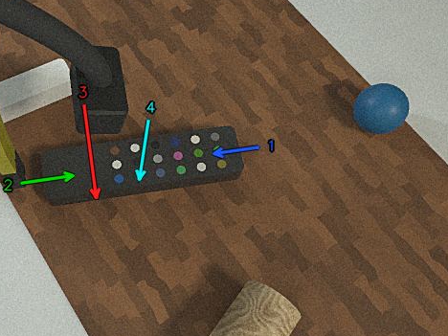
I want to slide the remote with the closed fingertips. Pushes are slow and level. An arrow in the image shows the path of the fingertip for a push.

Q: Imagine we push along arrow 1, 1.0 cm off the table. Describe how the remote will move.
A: It slides along with almost no turn.

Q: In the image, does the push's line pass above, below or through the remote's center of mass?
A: Through it

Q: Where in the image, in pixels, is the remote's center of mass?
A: [142, 165]

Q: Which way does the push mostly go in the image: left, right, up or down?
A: left
